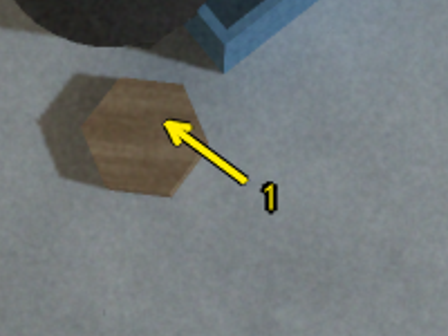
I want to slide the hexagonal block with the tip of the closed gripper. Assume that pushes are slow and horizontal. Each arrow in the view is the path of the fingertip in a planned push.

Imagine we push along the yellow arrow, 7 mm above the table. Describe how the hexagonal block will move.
It slides, and turns counterclockwise by about 30° (seen from above).
